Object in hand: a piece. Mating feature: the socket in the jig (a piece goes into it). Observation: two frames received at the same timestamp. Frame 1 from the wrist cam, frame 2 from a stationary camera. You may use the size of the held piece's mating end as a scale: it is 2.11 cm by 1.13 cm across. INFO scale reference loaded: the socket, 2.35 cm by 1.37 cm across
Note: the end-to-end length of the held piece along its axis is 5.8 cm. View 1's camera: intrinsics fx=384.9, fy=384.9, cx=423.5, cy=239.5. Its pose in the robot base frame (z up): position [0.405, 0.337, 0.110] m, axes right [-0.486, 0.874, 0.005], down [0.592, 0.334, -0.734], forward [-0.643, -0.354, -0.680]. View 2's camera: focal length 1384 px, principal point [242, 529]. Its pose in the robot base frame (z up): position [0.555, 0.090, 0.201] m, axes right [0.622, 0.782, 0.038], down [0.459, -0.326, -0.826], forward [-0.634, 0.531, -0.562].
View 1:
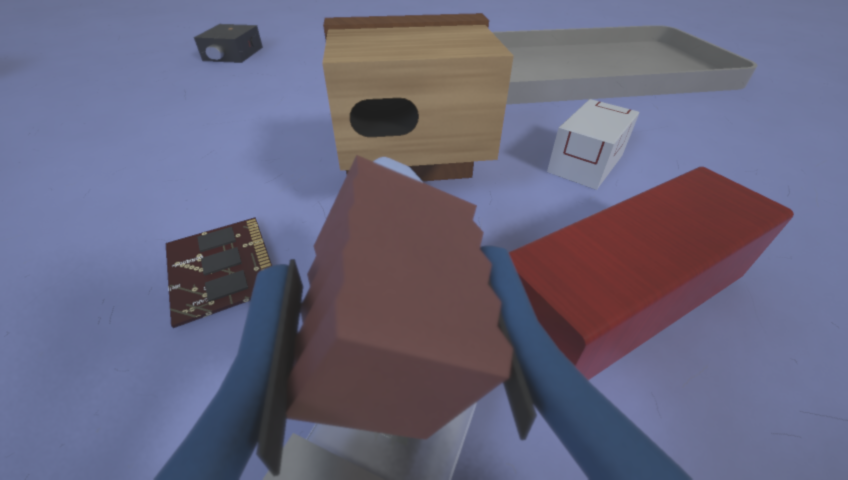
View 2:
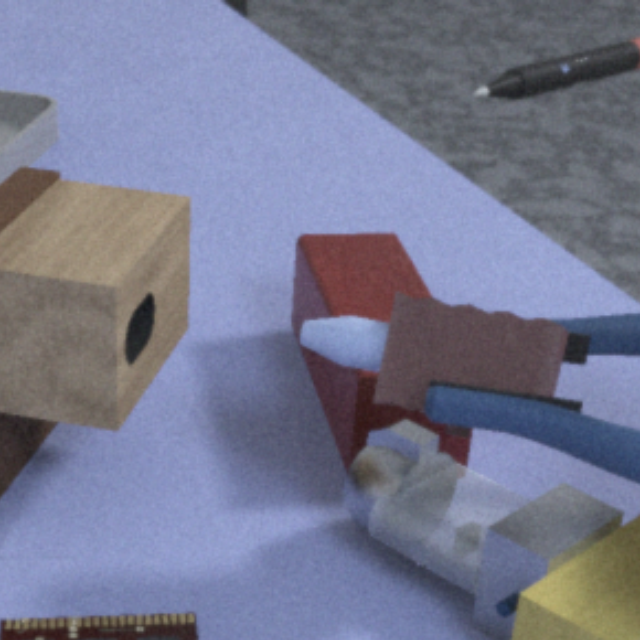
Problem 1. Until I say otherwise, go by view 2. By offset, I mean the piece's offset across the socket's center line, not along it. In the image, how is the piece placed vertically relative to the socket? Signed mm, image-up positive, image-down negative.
+4.7 mm
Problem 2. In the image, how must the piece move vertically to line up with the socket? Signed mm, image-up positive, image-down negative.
-4.7 mm
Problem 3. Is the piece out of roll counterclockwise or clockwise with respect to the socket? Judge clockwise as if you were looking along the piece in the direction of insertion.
Clockwise
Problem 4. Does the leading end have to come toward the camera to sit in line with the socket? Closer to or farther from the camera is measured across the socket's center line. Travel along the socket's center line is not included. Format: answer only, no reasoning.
No
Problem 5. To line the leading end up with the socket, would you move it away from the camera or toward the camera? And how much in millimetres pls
Away, 2.3 mm
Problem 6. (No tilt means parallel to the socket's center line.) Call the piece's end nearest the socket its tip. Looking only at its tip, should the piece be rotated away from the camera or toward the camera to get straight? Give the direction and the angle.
Toward the camera, 4°
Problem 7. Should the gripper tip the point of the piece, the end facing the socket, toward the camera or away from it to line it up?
Toward the camera
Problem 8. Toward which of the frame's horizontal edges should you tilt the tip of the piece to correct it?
Toward the bottom edge
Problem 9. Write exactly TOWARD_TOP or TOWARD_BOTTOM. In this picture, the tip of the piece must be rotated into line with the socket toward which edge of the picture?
TOWARD_BOTTOM
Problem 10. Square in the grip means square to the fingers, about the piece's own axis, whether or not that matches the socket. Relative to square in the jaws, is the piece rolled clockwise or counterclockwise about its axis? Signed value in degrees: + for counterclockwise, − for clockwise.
-28
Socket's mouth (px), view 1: [384, 118]
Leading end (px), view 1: [393, 170]
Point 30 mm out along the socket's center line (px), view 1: [390, 165]
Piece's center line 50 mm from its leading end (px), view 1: [391, 345]
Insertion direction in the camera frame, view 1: [-0.13, -0.67, 0.73]
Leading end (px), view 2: [306, 333]
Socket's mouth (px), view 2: [140, 328]
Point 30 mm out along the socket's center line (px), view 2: [260, 346]
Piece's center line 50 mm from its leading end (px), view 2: [517, 373]
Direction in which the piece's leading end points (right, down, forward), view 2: [-0.94, -0.22, 0.25]
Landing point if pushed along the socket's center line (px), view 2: [140, 308]
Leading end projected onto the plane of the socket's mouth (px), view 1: [383, 102]
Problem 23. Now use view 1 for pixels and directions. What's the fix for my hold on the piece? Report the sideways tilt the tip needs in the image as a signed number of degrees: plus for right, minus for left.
-5°
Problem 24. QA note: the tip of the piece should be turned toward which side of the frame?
Left
